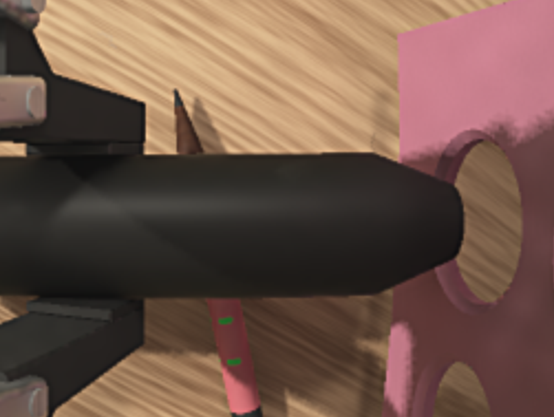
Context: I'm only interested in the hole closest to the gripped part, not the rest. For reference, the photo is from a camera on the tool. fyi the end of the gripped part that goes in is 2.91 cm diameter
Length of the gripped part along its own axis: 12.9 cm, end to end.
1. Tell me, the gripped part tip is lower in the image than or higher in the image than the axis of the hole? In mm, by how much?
Higher, 0.3 mm
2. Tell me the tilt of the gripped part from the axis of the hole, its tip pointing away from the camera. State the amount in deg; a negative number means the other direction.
-8
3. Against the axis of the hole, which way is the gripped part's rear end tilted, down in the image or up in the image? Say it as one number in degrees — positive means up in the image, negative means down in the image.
0
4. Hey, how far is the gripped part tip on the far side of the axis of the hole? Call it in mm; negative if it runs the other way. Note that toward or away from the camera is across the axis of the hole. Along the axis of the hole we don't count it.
4.5
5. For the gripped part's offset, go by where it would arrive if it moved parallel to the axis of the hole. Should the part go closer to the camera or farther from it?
Closer
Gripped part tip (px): (449, 221)
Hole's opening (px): (470, 222)
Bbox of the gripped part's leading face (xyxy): [436, 183, 464, 260]
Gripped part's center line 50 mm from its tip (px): (215, 226)
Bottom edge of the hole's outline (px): (470, 304)
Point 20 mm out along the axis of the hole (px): (384, 225)
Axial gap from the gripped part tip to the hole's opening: 2.4 mm
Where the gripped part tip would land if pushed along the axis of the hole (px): (459, 221)
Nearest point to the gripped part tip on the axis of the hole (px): (460, 222)
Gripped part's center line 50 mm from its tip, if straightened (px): (219, 228)
